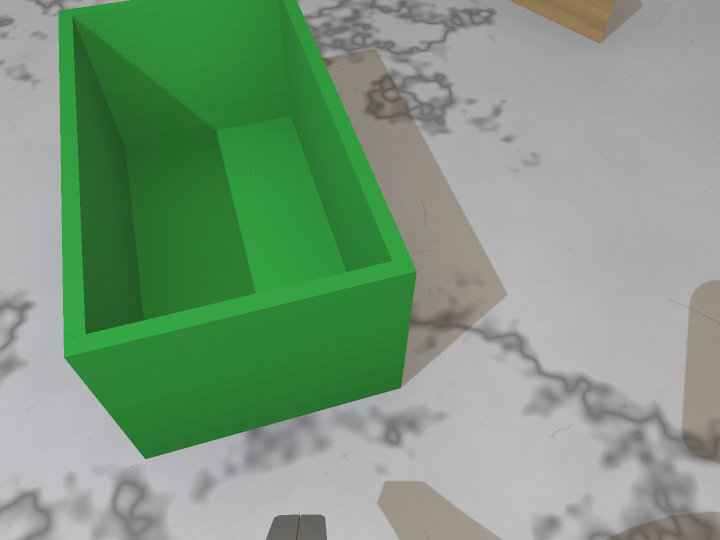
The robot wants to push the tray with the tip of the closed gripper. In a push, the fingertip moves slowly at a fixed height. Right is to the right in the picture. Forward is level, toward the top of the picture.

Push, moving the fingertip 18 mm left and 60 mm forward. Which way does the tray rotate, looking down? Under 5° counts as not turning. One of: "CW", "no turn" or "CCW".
no turn

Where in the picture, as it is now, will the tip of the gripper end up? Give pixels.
(240, 264)

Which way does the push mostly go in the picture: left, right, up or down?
up
